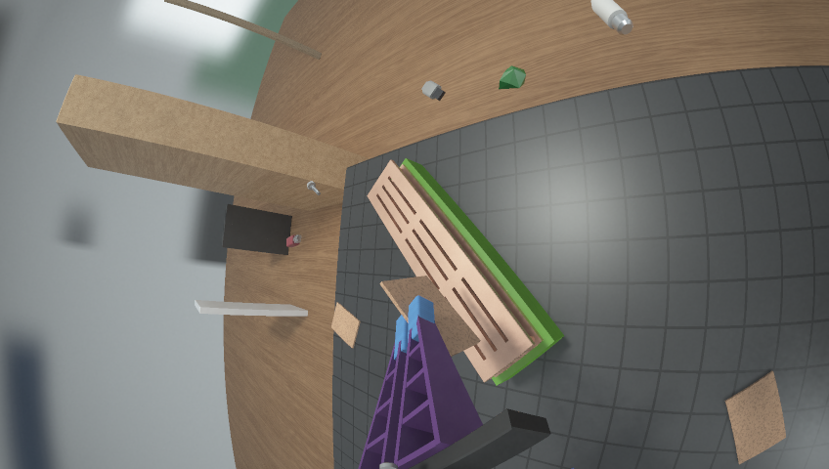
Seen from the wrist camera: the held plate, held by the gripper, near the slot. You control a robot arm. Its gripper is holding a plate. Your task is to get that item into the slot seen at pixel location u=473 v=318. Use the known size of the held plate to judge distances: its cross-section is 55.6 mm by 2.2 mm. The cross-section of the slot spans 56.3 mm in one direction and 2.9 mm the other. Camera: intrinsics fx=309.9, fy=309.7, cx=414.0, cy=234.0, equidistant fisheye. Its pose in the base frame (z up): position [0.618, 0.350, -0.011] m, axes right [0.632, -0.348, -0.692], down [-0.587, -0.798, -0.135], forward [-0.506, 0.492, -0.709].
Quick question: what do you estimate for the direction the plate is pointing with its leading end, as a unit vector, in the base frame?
[0.05, 0.12, -0.99]

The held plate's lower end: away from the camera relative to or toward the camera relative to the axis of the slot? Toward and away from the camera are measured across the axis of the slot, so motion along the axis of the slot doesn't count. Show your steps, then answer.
Leading end at [451, 307], slot at [473, 318]
Gap along the axis ≈ 28.1 mm
Pushed straight in, it lands at [476, 305]
Its miss has a component of 3.8 px toward the camera
Scale that way ≈ 1.21 px/mm
Offset = 3.8 / 1.21 = 3.1 mm
Answer: toward

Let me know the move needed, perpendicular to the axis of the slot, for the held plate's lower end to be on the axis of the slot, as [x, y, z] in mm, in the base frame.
[-6.1, -6.7, 0.0]

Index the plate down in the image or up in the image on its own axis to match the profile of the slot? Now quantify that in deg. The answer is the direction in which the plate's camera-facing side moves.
3° down

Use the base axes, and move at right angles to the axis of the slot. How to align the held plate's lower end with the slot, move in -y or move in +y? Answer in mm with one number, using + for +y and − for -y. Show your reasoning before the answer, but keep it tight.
Move down in the image ≈ 8.5 mm, along [-0.37, -0.93, 0.00]
Move away from the camera ≈ 3.1 mm, along [-0.93, 0.37, 0.00]
y: 8.5 × -0.93 + 3.1 × 0.37 = -6.8 mm
Answer: -6.8

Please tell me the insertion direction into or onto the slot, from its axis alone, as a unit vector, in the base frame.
[0.00, 0.00, -1.00]

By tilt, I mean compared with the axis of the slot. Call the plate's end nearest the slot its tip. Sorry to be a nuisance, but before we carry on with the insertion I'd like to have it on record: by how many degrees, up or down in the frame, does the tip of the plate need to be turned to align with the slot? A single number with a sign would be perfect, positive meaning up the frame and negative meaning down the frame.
-7°

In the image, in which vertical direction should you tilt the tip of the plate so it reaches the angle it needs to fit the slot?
Down

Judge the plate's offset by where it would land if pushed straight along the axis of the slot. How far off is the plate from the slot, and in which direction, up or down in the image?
8.5 mm up

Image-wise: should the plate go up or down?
Down

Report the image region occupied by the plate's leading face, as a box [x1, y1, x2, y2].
[425, 275, 480, 342]

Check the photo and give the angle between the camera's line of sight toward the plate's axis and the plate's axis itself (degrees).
37

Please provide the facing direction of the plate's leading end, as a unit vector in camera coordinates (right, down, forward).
[0.68, 0.01, 0.74]

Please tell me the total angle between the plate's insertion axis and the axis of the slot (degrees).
7
